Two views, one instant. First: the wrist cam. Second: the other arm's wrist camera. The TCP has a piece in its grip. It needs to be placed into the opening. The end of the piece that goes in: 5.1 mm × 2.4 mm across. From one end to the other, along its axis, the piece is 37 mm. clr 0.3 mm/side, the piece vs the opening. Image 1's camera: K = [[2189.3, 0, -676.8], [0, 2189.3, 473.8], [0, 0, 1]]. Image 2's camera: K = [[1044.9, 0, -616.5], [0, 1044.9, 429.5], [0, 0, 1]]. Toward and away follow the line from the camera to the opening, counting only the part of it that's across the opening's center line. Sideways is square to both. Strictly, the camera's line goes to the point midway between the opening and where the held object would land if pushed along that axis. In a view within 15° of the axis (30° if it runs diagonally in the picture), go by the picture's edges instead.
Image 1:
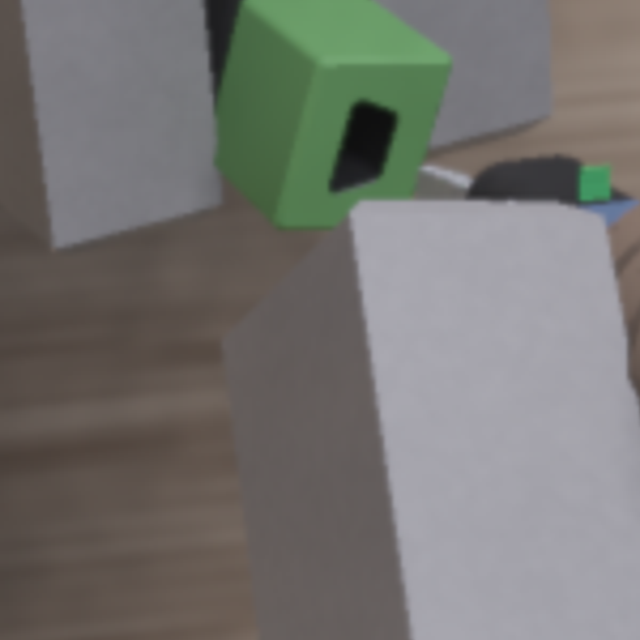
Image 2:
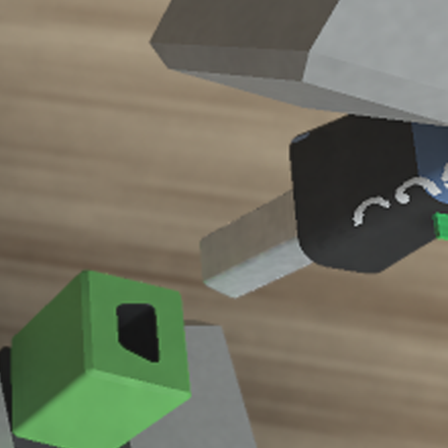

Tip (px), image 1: (437, 209)
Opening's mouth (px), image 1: (365, 147)
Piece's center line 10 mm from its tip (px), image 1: (531, 255)
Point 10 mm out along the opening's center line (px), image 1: (453, 221)
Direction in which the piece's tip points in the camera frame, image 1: [0.02, -0.34, 0.94]
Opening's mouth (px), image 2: (137, 329)
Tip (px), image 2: (216, 264)
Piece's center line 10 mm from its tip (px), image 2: (349, 197)
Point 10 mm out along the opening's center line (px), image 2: (233, 250)
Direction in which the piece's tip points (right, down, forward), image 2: [-0.06, 0.26, 0.96]
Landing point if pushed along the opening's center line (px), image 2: (137, 329)
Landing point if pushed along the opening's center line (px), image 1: (364, 147)

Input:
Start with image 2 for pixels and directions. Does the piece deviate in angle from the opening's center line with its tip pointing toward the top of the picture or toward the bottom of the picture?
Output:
Up

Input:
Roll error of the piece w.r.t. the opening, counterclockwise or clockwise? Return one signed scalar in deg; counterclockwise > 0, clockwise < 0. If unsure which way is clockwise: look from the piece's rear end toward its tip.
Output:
8

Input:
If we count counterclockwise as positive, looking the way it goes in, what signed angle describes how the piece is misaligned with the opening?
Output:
8°

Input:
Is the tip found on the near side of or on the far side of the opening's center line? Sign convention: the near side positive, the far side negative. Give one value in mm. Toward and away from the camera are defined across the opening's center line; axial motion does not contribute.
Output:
0

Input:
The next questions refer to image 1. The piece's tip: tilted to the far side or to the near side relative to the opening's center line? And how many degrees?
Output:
11° to the far side
